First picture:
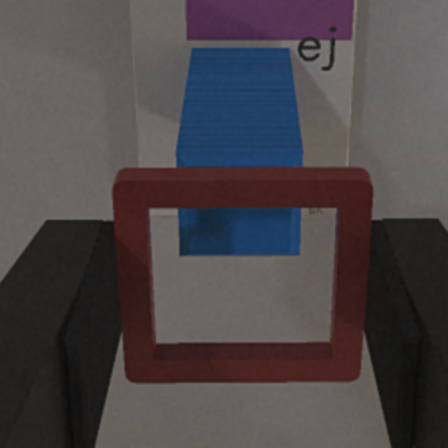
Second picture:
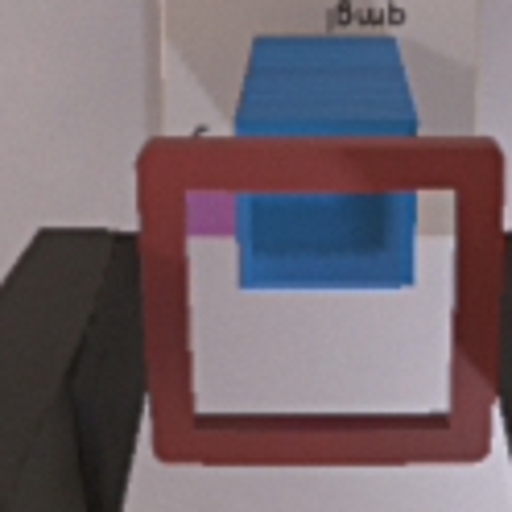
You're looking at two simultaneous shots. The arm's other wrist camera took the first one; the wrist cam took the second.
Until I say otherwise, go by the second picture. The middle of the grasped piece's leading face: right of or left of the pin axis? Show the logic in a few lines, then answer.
Leading end at [321, 301], pin at [326, 211]
Gap along the axis ≈ 21.3 mm
Pushed straight on, it lands at [320, 230]
Its miss has a component of 5.5 px left
Scale that way ≈ 7.92 px/mm
Offset = 5.5 / 7.92 = 0.7 mm
=> Left

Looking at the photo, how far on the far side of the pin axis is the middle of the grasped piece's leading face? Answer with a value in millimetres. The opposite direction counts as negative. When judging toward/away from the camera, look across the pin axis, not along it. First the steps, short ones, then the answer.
The second picture: leading end at [321, 301], pin at [326, 211]
The first picture: leading end at [243, 271], pin at [239, 210]
Let g be the gap along the axis, d the offset away from the second picture's camera, and s the offset to the right in the second picture
s ≈ -0.7 mm
In the second picture it looks 9.9 mm out along the axis: 0.35 g + 0.94 d + 0.01 s = 9.9
In the first picture it looks 9.5 mm out along the axis: 0.55 g - 0.84 d + 0.01 s = 9.5
Solving: g = 21.3 mm, d = 2.6 mm
=> +2.6

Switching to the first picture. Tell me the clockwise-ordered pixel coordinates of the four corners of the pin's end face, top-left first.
[186, 165], [292, 165], [290, 253], [189, 254]

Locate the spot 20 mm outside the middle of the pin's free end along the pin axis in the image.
[239, 279]

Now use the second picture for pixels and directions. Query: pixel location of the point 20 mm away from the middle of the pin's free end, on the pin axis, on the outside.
[327, 275]

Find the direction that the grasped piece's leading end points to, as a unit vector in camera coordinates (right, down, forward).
[-0.02, -0.18, 0.98]

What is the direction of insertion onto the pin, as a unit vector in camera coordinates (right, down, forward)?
[-0.02, -0.18, 0.98]

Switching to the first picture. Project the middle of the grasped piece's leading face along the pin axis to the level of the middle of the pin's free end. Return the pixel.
[243, 198]
